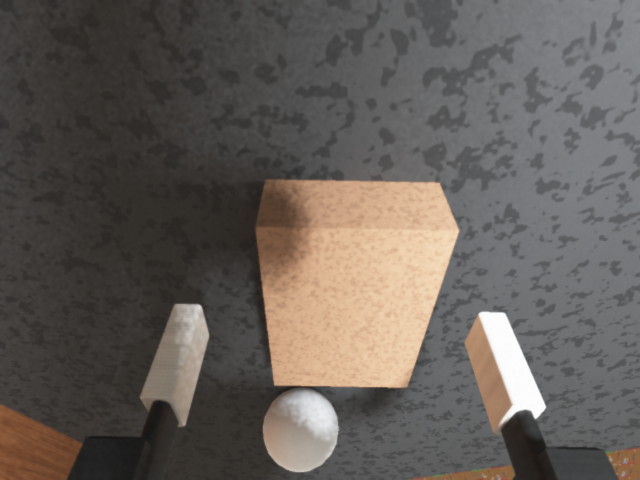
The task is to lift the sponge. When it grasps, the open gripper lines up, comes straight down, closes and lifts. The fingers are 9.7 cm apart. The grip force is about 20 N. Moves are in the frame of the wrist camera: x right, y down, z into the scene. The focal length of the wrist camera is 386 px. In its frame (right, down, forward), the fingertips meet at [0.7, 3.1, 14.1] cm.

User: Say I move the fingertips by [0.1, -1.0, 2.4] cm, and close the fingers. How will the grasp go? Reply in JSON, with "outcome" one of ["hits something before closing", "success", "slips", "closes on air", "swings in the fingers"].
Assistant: {"outcome": "success"}

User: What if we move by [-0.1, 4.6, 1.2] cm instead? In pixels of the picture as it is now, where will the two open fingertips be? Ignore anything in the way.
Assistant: [212, 430] and [456, 436]

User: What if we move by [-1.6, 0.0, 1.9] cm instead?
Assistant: [179, 311] and [413, 317]

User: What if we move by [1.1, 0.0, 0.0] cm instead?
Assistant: [236, 320] and [500, 328]

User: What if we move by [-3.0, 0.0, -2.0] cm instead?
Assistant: [91, 334] and [402, 342]
